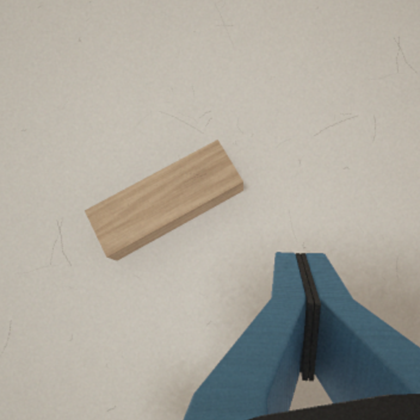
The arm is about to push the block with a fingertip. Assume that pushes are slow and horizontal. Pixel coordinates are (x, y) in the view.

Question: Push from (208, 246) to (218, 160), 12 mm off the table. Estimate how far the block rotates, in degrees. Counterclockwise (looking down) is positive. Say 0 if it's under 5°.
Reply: 29
